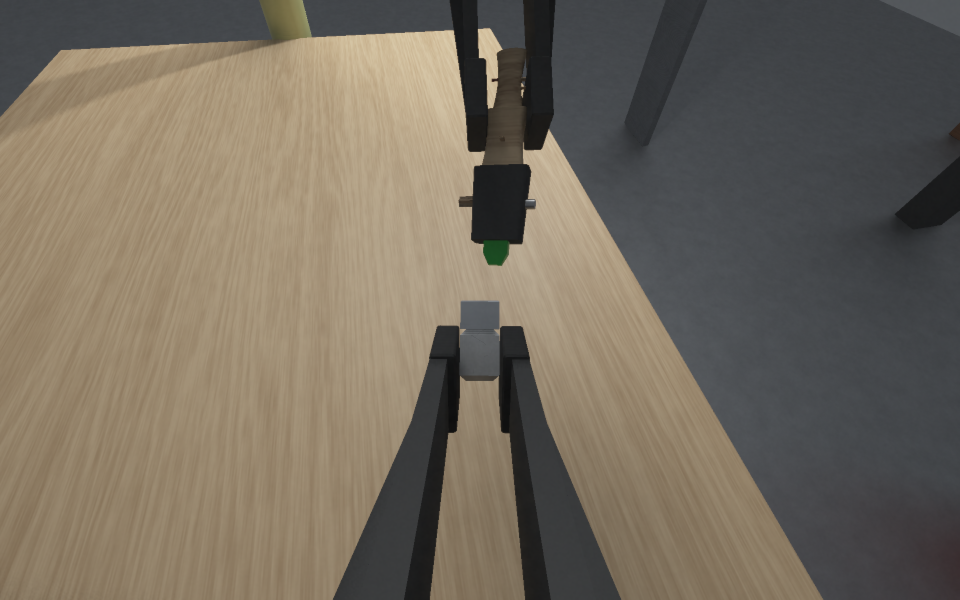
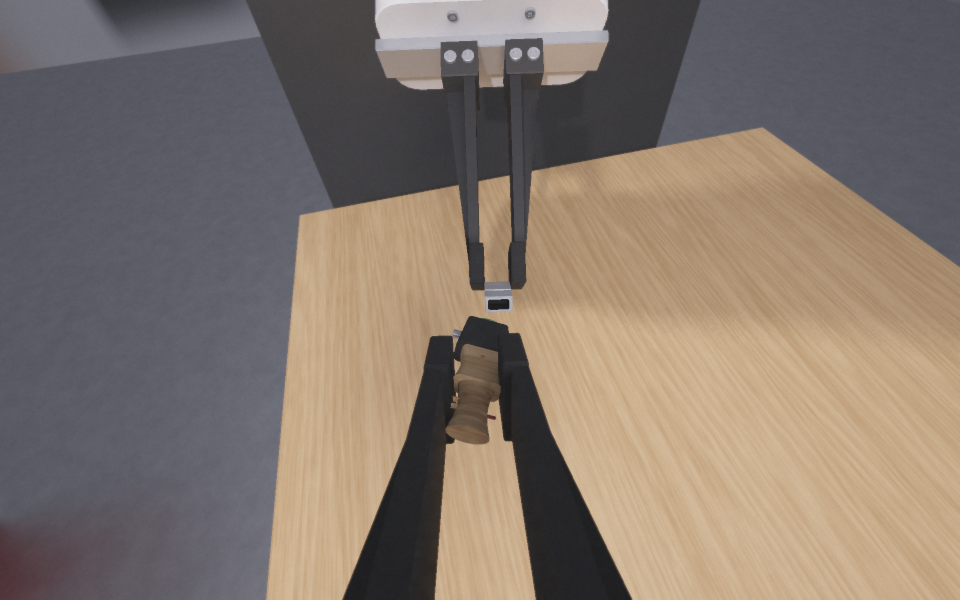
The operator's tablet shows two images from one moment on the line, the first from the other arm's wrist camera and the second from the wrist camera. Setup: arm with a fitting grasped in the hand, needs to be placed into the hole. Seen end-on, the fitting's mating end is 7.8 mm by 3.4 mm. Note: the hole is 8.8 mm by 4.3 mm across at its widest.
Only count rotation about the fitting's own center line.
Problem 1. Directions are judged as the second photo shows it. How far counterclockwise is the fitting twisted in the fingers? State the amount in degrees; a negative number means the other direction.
-16
